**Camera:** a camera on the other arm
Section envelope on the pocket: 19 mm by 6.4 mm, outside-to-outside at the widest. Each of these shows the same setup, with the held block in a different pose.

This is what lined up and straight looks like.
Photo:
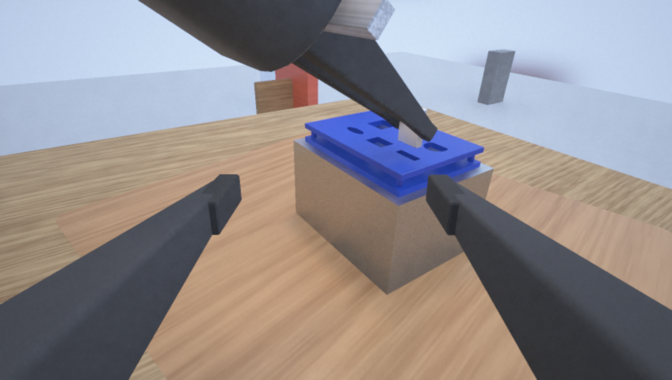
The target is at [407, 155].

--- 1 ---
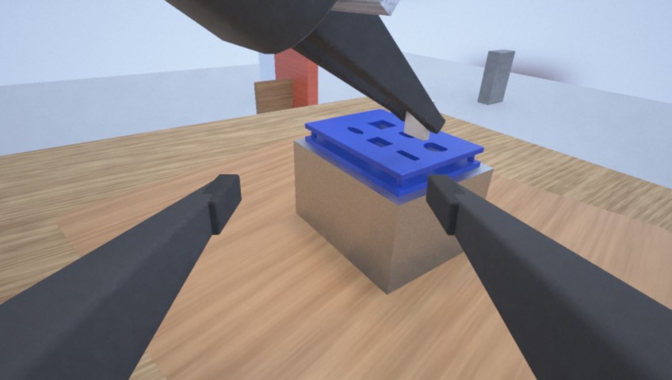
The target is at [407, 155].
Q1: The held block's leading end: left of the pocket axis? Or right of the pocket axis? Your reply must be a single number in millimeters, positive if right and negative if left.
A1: +3.7
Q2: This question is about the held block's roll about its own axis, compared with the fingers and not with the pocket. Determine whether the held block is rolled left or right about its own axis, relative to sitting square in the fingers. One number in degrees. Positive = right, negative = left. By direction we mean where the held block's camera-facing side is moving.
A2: 0
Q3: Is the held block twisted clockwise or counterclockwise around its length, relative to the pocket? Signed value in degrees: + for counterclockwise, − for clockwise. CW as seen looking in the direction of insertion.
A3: 0
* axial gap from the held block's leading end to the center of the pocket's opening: 15.9 mm

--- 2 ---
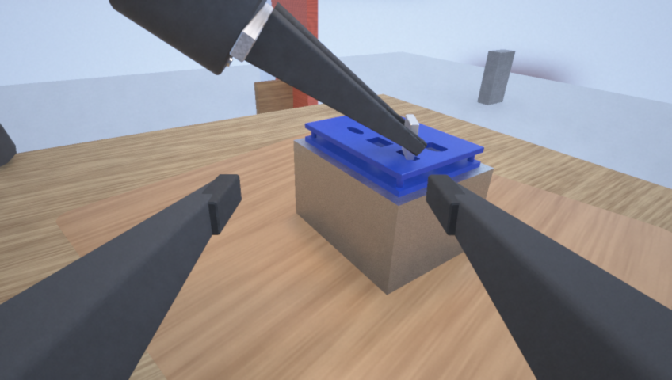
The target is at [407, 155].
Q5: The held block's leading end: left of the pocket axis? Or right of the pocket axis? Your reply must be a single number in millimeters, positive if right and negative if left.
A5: -0.1
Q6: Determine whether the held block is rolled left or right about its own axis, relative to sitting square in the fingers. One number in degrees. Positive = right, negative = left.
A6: -4
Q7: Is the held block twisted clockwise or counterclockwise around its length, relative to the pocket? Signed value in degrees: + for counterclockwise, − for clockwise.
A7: -34
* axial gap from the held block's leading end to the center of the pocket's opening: 0.6 mm

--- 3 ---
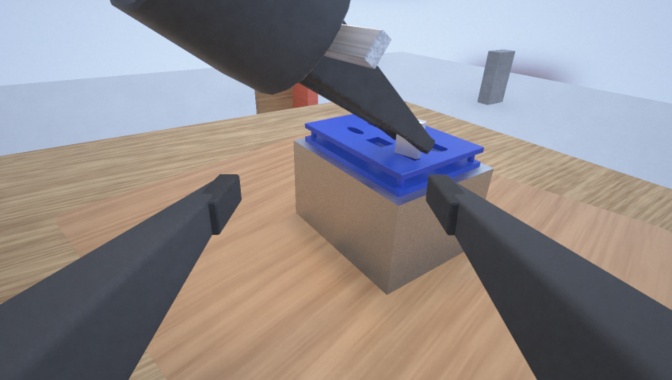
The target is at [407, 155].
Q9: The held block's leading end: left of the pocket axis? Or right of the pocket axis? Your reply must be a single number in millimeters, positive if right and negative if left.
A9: -0.2
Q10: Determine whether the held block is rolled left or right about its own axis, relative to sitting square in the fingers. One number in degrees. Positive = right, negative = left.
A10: +17
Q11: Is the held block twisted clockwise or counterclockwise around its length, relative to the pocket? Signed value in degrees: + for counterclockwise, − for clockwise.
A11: +17
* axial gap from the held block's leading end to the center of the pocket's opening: 0.2 mm

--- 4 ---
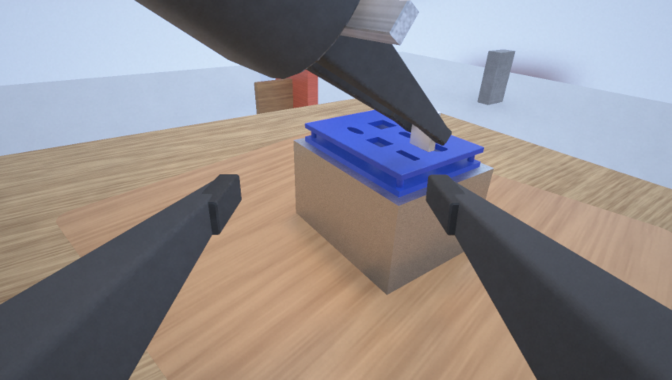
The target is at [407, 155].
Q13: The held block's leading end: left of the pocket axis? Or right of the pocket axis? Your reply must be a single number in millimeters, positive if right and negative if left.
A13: +8.4
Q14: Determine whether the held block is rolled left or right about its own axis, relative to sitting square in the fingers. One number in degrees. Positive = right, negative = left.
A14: -3
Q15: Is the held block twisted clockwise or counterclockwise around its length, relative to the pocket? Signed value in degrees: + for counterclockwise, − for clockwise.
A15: -3
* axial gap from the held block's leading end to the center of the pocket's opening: 10.1 mm

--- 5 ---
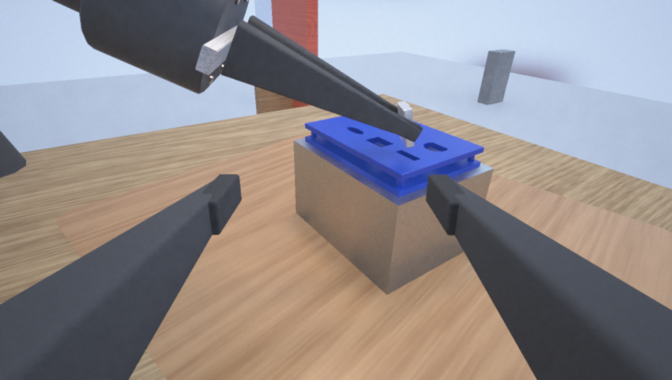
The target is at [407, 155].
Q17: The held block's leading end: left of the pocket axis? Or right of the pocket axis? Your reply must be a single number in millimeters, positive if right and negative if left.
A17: -1.6
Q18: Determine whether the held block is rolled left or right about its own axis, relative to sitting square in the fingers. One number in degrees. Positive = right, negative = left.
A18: 0
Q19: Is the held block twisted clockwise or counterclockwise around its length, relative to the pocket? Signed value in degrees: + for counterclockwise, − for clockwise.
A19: -31
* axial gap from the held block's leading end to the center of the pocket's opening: 10.2 mm

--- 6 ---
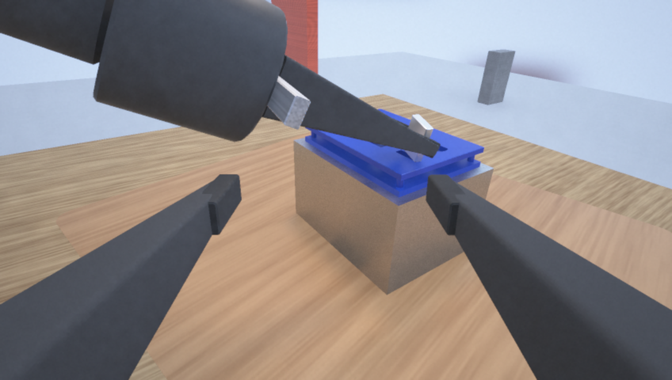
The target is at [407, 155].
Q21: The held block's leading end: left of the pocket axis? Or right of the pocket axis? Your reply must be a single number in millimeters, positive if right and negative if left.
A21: +2.4
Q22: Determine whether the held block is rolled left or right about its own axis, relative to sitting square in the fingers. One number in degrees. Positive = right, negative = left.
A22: -3
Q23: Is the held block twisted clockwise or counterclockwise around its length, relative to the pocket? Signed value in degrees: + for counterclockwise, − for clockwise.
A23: -13
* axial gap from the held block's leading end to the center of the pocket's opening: 2.1 mm

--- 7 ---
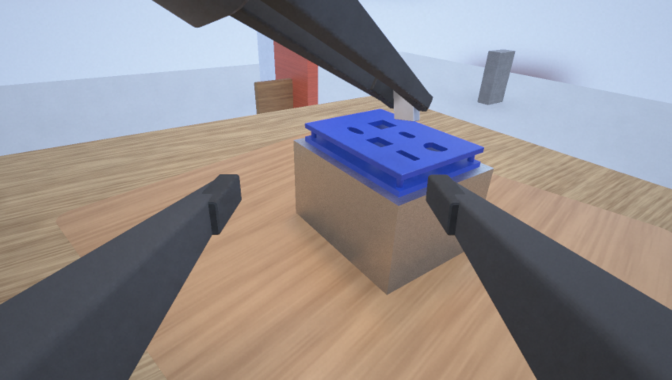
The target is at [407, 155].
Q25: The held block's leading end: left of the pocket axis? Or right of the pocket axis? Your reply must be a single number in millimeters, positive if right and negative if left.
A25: -3.8
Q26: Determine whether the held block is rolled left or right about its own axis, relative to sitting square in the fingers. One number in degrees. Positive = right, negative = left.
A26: 0
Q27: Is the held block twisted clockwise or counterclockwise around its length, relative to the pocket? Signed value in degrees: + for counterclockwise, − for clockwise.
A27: 0
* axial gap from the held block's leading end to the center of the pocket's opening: 26.5 mm
